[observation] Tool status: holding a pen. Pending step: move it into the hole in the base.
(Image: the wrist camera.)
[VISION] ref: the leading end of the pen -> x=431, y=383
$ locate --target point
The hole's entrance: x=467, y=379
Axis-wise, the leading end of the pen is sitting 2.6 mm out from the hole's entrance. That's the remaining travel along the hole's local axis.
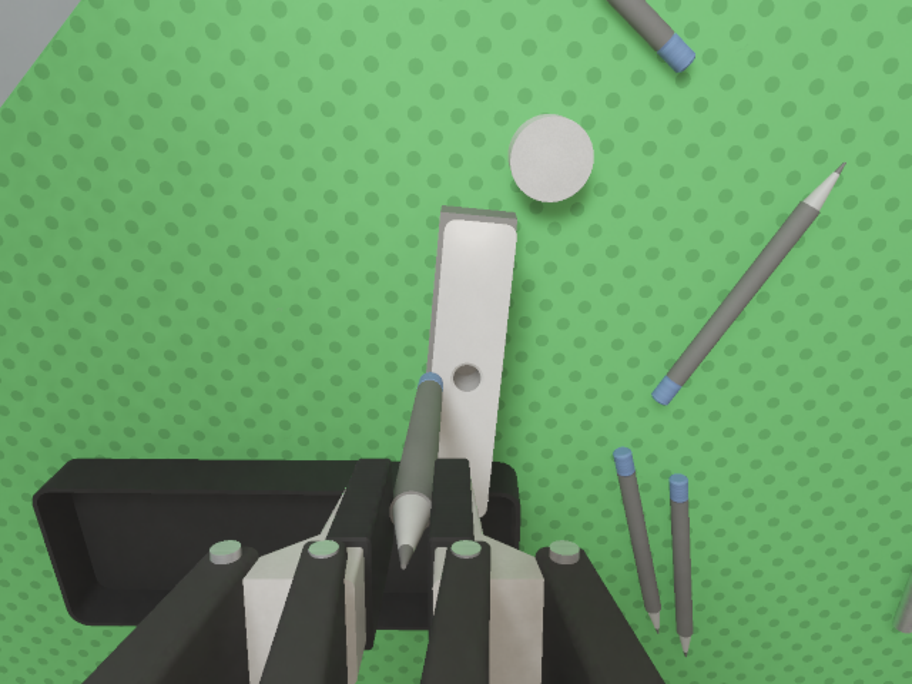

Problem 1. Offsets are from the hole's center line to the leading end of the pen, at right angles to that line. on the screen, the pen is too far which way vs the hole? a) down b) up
a

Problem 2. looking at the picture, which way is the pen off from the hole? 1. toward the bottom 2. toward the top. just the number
1

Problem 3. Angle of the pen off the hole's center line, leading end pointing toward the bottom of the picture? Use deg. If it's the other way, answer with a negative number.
0

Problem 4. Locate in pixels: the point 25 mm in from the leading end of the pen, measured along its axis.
x=428, y=401

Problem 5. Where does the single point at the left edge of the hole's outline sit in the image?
x=453, y=379

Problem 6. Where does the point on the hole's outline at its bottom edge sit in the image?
x=467, y=392

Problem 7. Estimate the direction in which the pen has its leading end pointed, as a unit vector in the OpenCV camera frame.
[0.00, -0.18, 0.98]

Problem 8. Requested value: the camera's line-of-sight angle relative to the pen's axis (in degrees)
15

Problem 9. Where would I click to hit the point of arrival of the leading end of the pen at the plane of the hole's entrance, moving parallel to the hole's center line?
x=431, y=381
